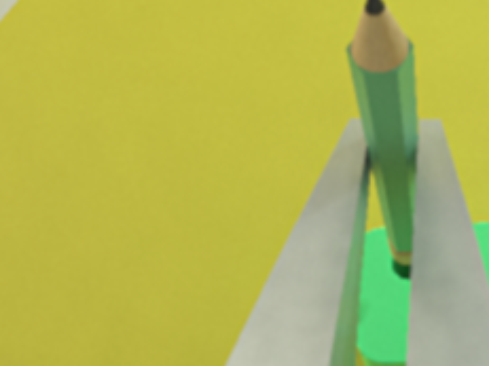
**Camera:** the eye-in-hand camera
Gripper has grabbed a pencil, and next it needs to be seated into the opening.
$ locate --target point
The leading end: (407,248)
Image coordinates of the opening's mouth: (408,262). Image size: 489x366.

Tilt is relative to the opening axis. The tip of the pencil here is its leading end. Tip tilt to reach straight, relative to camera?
7° toward the camera.

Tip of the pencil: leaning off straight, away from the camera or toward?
Away

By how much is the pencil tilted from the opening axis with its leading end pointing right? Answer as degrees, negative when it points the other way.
1

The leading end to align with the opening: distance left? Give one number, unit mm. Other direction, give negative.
0.0

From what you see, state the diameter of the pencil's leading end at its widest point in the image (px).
27 px

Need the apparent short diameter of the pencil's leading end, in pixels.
26 px

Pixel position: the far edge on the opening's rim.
(407,246)

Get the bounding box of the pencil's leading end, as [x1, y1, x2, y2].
[394, 235, 421, 261]

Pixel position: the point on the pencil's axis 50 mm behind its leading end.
(396,173)

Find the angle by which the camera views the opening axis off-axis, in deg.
22°

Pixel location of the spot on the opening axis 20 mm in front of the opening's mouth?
(406,232)

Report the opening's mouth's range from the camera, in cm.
18.2 cm

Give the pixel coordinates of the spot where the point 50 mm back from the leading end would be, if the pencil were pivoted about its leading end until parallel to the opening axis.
(398,145)

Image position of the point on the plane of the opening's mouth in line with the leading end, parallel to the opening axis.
(408,262)
